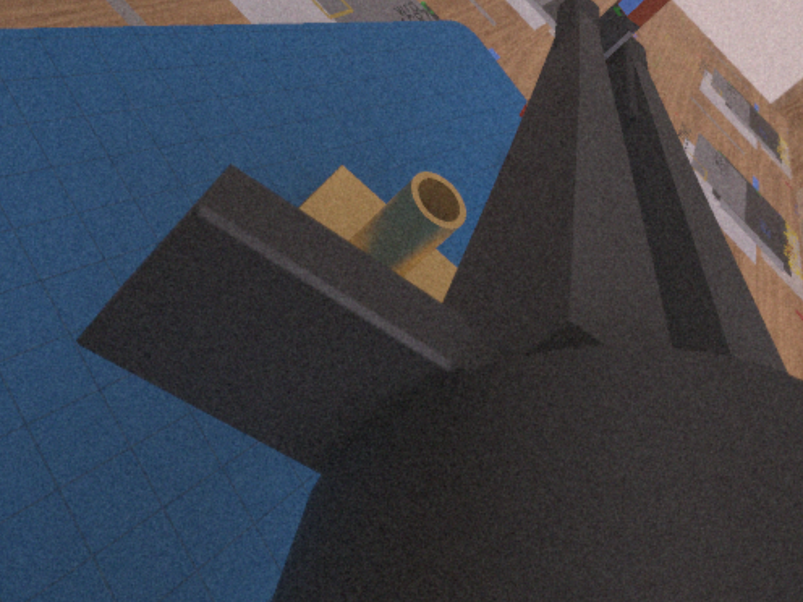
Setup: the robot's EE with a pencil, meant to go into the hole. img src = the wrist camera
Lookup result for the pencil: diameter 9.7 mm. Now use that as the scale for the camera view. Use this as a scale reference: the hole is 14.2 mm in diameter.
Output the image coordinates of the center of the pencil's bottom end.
(520, 115)
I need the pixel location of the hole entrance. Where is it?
(439, 199)
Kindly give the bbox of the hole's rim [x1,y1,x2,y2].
[418, 178, 459, 221]
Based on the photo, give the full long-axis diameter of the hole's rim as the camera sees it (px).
52
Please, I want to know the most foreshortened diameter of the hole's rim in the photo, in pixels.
31
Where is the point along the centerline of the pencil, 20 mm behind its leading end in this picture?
(570, 68)
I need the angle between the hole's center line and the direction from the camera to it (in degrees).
54.9
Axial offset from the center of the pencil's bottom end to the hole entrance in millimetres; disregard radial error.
30.7 mm
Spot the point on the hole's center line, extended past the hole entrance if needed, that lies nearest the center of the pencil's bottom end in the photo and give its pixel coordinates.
(513, 130)
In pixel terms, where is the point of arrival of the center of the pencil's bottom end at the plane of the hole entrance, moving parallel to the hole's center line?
(449, 182)
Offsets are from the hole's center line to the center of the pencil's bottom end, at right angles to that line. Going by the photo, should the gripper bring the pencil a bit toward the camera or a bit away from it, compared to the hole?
A bit toward the camera, 8.9 mm.
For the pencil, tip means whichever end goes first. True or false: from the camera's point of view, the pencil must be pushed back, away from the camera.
False
